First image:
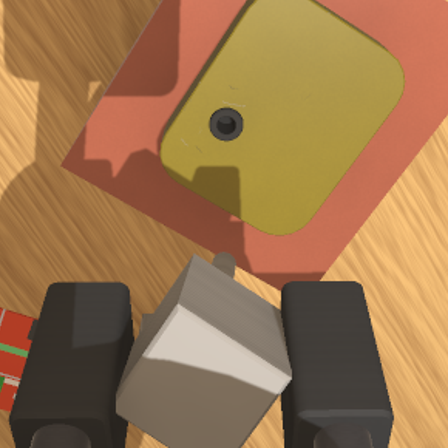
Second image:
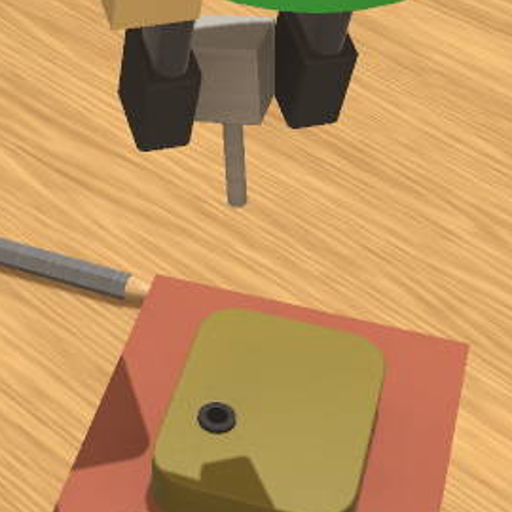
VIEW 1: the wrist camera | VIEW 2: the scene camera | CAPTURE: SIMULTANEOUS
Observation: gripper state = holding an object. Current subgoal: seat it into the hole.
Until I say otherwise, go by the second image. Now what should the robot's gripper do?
Tilt the object's tail end 8° right and 7° toward the camera, pivoting on its tip. Move the object 1.7 mm away from the camera. Then slide it straight in.
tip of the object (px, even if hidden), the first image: [224, 262]
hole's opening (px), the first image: [226, 125]
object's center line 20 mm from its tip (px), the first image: [214, 313]
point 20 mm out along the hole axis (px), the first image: [226, 152]
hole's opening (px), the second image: [217, 415]
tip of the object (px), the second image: [237, 204]
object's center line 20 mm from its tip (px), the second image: [232, 122]
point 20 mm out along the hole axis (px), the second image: [222, 358]
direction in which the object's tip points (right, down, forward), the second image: [0.11, 0.84, 0.53]
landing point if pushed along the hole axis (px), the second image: [216, 420]
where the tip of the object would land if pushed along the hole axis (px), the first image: [223, 130]
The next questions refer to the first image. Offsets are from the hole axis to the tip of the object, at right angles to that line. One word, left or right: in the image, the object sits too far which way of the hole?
left
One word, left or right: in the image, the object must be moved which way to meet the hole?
right
